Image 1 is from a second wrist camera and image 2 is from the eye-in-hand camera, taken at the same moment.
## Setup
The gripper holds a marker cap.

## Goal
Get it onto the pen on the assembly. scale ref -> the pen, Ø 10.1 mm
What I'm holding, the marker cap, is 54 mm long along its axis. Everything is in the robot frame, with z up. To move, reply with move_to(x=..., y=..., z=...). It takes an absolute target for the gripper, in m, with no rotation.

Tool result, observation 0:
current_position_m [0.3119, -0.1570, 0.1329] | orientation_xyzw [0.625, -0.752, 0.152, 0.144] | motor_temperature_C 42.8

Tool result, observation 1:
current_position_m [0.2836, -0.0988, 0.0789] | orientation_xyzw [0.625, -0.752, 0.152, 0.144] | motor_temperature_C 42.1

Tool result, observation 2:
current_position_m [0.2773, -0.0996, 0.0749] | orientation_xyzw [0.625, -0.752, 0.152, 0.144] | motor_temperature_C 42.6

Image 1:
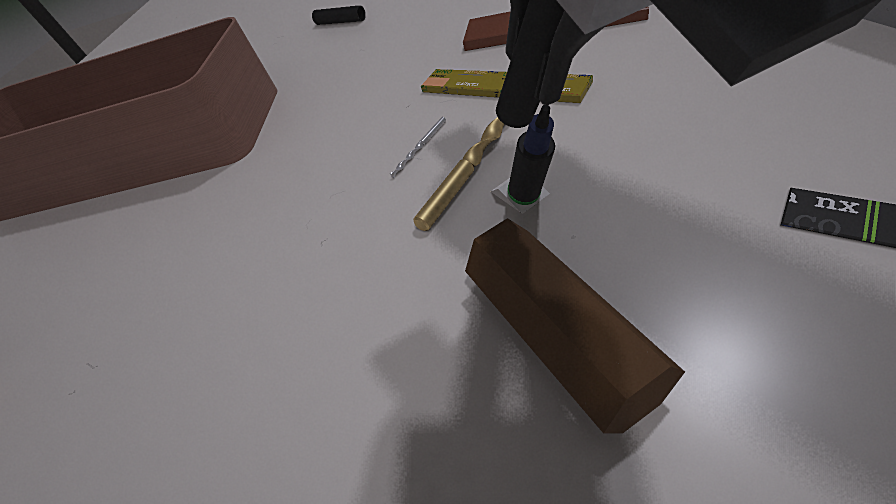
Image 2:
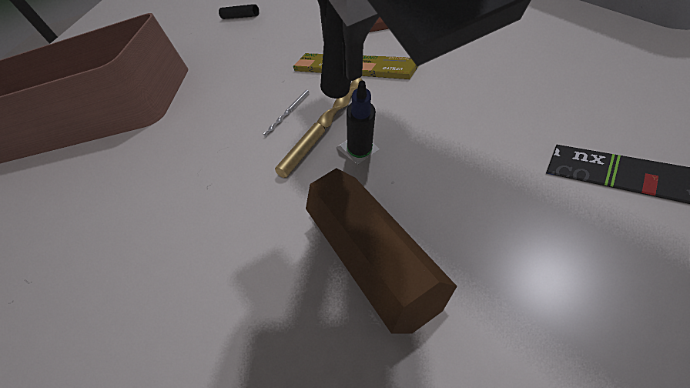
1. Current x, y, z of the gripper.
[0.2773, -0.0996, 0.0749]

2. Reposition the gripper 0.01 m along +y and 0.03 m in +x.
move_to(x=0.3073, y=-0.0896, z=0.0749)
